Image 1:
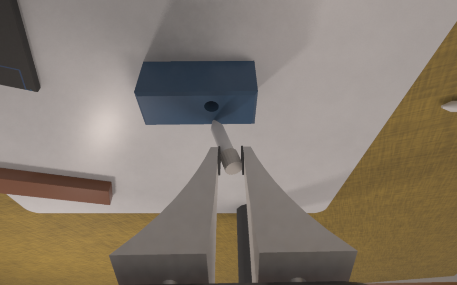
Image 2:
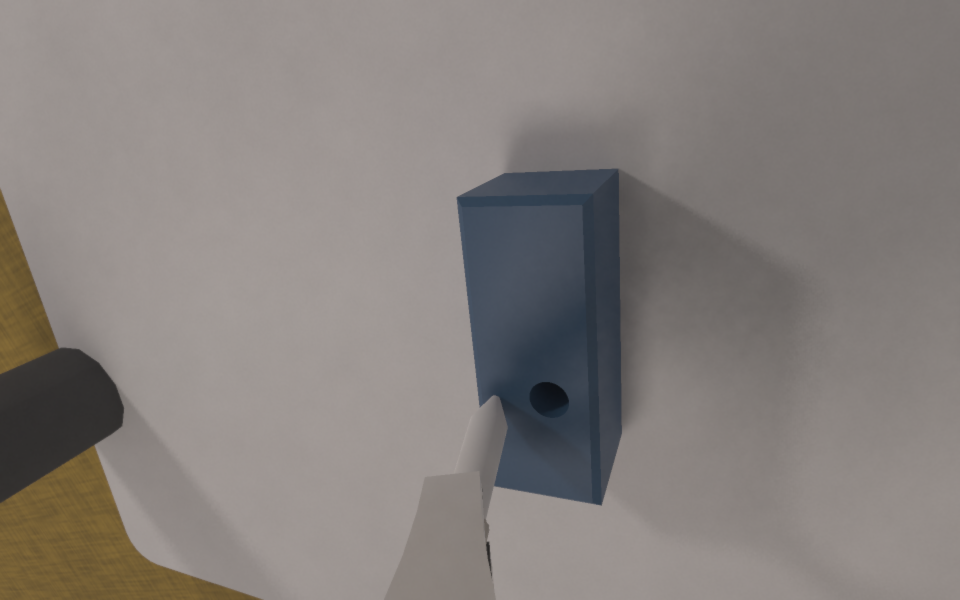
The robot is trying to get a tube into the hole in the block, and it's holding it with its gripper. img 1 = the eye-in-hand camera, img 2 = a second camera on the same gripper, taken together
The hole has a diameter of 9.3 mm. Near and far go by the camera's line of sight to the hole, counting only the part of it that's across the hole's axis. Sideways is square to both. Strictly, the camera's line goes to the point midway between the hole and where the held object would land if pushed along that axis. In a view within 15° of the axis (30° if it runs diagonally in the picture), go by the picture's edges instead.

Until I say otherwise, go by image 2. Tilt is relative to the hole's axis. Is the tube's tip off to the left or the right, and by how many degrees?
The left, 14°
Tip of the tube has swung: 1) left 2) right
1
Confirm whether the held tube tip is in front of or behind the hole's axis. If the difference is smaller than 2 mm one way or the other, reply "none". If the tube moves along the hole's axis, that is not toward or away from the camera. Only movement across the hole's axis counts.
behind
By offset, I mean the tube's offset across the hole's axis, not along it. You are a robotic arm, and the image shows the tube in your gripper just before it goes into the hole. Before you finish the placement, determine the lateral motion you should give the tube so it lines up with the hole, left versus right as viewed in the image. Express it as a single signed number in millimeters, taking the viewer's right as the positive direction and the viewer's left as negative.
+10.5 mm
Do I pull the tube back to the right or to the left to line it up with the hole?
right
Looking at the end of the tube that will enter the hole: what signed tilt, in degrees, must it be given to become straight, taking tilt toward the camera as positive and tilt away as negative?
-12°
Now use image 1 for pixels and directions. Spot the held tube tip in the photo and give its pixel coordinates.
(213, 121)
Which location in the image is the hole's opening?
(211, 106)
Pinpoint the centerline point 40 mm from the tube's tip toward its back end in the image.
(232, 164)
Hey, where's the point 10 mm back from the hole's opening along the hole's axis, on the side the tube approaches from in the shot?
(211, 118)
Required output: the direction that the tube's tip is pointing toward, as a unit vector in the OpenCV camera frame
[-0.30, -0.67, 0.68]
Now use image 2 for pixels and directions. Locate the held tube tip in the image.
(495, 398)
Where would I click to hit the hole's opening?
(548, 400)
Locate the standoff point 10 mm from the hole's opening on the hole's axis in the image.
(536, 423)
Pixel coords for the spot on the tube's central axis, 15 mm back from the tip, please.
(481, 450)
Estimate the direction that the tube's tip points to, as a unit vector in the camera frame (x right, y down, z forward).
[0.22, -0.61, 0.76]
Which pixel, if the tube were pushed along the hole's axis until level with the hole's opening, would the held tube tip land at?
(496, 397)
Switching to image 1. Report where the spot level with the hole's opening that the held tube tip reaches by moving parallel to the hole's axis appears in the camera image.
(213, 120)
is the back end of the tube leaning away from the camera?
no
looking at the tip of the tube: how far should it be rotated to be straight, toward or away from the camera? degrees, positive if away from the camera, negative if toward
-8°
